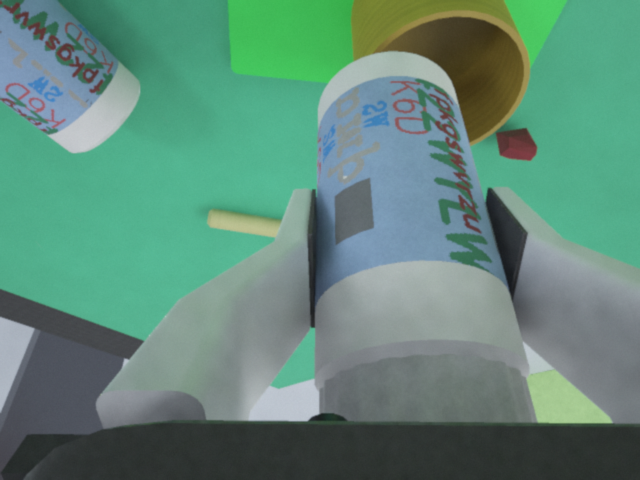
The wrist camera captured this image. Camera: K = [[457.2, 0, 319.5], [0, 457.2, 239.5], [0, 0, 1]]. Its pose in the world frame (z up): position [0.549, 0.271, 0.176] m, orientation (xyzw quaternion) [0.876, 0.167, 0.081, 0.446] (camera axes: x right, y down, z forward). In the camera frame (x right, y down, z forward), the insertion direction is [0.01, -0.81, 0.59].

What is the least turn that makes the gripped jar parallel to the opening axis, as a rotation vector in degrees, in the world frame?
[0, 0, 0]

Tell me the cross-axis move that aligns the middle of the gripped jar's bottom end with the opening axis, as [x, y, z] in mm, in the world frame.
[17.4, 5.9, 0.0]

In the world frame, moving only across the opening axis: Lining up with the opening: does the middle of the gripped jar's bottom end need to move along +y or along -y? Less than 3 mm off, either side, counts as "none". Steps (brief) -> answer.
Move right ≈ 17.3 mm, along [0.78, 0.63, 0.00]
Move farther from the camera ≈ 6.4 mm, along [0.63, -0.78, 0.00]
y: 17.3 × 0.63 + 6.4 × -0.78 = 5.9 mm
So: +y

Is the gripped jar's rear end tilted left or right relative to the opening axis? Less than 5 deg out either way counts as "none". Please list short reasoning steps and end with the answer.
Leading end at [385, 110]
50 mm back along its center line: [401, 241]
If it were straight, that would be at [401, 241]
The difference has a component of 0.0 px left
At about 4.17 px/mm, that's 0.0 / 4.17 = 0.0 mm
Its rear end leans asin(0.0 / 50) = 0° that way
So: none

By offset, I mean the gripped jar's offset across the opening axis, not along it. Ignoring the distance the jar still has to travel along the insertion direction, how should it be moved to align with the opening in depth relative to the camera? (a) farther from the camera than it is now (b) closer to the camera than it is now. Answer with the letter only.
a

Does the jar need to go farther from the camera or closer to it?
Farther from the camera, by 6.4 mm.

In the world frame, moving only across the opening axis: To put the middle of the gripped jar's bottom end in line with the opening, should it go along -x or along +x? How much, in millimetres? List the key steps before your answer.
Move right ≈ 17.3 mm, along [0.78, 0.63, 0.00]
Move farther from the camera ≈ 6.4 mm, along [0.63, -0.78, 0.00]
x: 17.3 × 0.78 + 6.4 × 0.63 = 17.5 mm
So: 17.5 mm +x
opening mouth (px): [440, 94]
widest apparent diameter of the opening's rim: 168 px
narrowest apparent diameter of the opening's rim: 128 px
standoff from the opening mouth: 9.2 mm
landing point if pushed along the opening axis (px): [383, 91]
